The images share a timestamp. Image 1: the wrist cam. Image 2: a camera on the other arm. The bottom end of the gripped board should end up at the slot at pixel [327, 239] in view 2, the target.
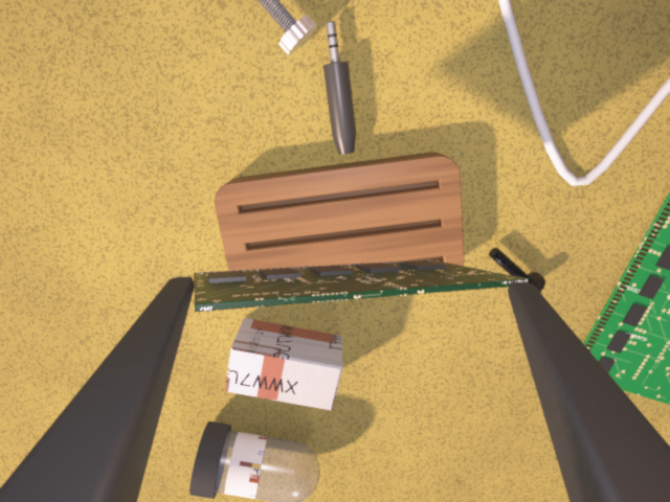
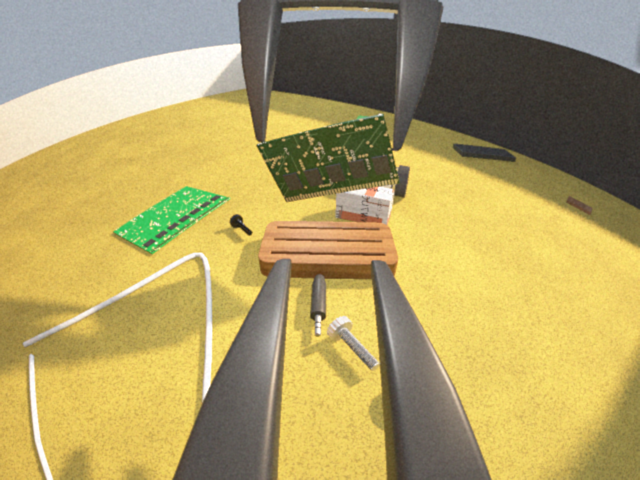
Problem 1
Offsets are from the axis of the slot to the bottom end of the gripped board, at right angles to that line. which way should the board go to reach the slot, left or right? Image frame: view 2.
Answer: left
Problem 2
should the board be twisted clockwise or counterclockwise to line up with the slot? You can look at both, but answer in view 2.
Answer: counterclockwise
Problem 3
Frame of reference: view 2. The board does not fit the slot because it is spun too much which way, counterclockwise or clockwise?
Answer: clockwise
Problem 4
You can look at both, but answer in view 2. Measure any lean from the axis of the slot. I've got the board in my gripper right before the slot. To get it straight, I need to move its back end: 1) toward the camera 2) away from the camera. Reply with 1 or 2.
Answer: 2
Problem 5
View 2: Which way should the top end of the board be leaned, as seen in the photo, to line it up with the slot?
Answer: Right
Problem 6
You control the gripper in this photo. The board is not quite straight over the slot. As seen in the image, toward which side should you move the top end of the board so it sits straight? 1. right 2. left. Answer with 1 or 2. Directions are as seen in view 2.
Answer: 1
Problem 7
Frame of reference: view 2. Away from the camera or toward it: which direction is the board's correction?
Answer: Away from the camera.
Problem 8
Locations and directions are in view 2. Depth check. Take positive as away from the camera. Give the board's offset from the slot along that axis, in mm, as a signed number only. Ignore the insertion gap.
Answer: -1.2
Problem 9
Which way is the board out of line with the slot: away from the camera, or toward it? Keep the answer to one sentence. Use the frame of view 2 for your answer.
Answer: It is out of line toward the camera.
